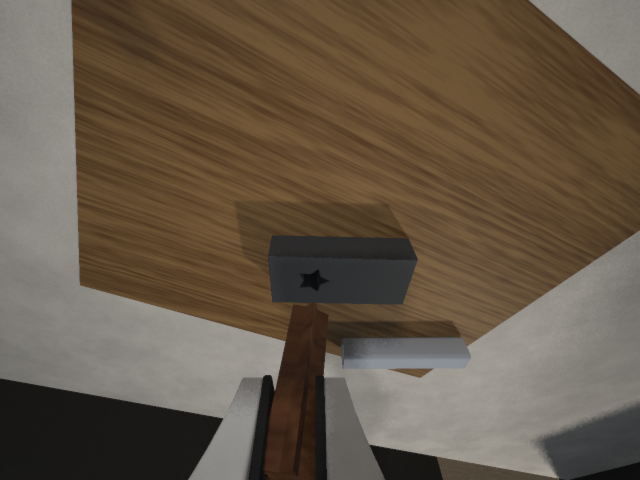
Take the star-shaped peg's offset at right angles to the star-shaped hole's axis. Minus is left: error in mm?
-1 mm
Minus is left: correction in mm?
1 mm
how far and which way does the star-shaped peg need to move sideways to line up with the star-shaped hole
1 mm right
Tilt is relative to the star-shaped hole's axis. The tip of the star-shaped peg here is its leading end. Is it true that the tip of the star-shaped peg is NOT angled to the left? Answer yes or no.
yes
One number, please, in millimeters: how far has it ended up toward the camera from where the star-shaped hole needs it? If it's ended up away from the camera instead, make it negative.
+23 mm
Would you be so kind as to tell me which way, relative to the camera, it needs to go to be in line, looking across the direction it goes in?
Away from the camera
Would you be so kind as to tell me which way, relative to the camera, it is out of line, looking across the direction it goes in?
Toward the camera
